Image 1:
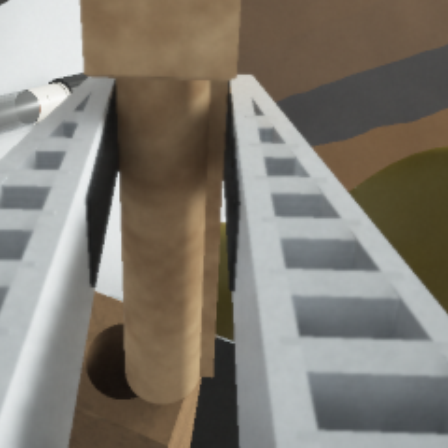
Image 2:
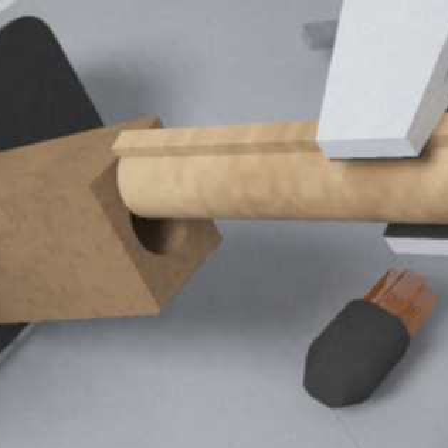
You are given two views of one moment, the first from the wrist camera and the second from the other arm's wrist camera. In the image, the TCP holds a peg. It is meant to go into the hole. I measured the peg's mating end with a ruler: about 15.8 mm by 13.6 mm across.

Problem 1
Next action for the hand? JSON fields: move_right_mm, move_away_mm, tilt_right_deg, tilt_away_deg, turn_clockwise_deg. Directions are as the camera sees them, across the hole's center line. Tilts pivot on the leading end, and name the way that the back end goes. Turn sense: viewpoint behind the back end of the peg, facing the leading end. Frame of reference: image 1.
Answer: {"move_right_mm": -7.1, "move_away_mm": 2.1, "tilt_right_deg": 4, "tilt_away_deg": -6, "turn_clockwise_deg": 18}
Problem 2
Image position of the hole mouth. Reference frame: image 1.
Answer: x=124, y=359
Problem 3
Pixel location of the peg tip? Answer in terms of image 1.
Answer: x=163, y=367
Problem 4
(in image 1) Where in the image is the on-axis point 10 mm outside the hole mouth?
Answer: x=126, y=325
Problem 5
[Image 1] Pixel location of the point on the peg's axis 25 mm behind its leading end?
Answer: x=163, y=262
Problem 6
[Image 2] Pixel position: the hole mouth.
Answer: x=159, y=213
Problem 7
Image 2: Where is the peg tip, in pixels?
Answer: x=146, y=175
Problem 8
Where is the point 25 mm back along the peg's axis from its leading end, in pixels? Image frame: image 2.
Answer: x=265, y=173
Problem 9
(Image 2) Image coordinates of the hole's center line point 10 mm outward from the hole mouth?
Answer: x=203, y=206
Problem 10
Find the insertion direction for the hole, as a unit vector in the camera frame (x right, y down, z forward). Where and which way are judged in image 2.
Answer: [-0.68, 0.03, 0.74]
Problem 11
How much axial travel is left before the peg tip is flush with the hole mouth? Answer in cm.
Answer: 0.2 cm
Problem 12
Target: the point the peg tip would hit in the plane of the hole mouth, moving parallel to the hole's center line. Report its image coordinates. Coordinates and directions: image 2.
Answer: x=138, y=177
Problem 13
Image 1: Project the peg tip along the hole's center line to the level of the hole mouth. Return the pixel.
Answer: x=162, y=373
